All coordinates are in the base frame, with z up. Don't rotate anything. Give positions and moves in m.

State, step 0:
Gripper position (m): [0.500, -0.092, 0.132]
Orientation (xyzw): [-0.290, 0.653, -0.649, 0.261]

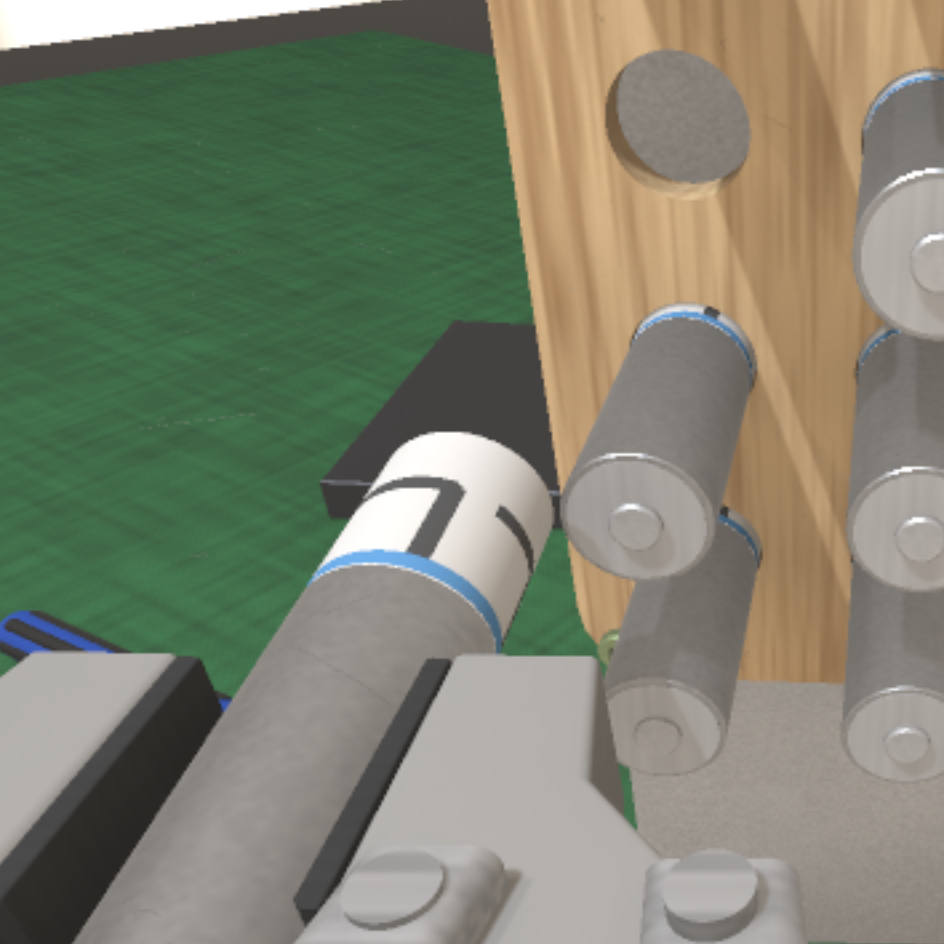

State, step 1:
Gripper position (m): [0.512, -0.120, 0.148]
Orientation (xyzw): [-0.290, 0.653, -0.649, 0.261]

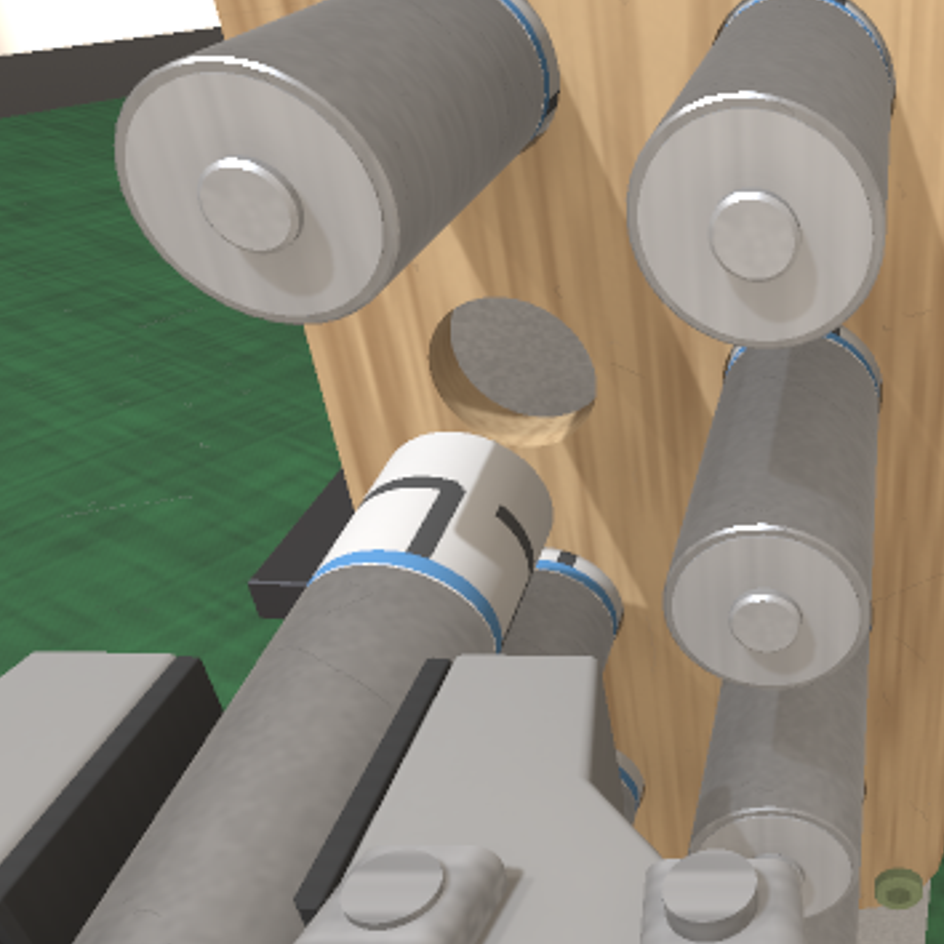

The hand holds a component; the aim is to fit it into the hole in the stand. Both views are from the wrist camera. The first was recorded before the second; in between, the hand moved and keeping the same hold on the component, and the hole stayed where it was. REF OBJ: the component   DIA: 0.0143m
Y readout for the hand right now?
-0.120 m

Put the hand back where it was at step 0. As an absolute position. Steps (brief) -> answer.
Now at [0.512, -0.120, 0.148]
Move by [-0.012, 0.028, -0.016]
x: 0.512 - 0.012 = 0.500
y: -0.120 + 0.028 = -0.092
z: 0.148 - 0.016 = 0.132
So: [0.500, -0.092, 0.132]

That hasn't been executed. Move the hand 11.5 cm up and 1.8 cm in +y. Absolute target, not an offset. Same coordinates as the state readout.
[0.512, -0.102, 0.263]

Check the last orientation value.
[-0.290, 0.653, -0.649, 0.261]
